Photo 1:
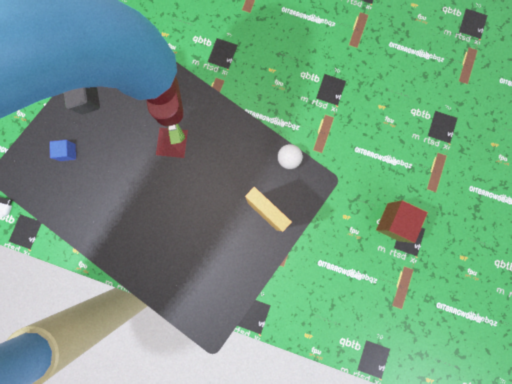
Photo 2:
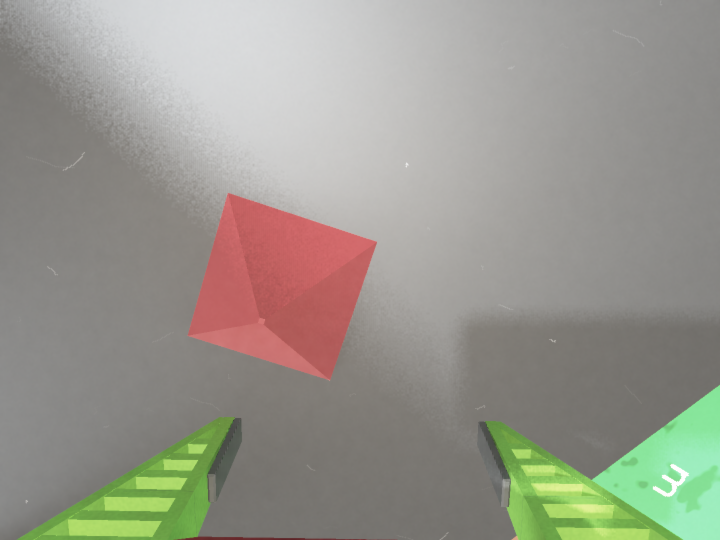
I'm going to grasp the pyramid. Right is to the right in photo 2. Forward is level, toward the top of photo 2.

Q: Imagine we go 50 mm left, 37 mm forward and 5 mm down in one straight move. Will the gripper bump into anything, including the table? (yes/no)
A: no
